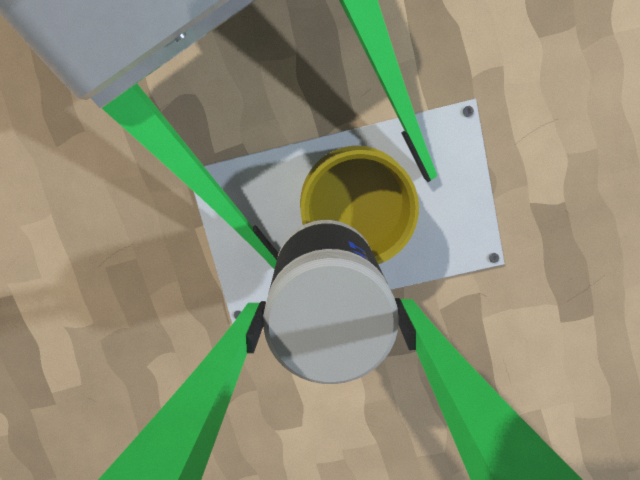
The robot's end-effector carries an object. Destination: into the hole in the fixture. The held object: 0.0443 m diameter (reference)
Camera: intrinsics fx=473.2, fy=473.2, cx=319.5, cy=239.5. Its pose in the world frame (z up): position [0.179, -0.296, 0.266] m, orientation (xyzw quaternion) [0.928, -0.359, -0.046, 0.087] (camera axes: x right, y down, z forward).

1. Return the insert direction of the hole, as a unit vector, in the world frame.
[0.00, 0.00, -1.00]

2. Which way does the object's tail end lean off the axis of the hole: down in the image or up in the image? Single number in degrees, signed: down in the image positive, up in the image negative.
3

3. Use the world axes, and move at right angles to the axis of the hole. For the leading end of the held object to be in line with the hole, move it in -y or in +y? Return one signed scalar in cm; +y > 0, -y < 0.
0.82

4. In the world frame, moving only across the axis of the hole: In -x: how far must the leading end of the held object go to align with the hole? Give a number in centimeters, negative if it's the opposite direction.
-2.86

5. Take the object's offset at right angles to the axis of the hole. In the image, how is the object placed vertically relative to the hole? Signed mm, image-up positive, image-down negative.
-25.3 mm

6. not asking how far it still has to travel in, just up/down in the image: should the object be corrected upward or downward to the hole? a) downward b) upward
b

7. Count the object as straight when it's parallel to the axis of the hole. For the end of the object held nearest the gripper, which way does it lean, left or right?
right

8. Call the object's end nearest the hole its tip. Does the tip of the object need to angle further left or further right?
Further right

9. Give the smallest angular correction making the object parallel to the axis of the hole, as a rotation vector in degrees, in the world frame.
[-3, 0, 0]

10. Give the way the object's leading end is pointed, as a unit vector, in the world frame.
[0.00, 0.06, -1.00]
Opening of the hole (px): (359,210)
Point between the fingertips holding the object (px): (330,307)
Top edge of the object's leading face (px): (325,223)
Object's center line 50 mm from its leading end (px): (329,307)
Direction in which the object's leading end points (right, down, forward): [-0.02, -0.24, 0.97]

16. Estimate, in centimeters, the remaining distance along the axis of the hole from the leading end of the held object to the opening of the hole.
Can't tell exactly when looking along the axis: probably 0.00 to 2.30 cm. A look from the side would settle it.
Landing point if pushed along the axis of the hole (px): (325,264)
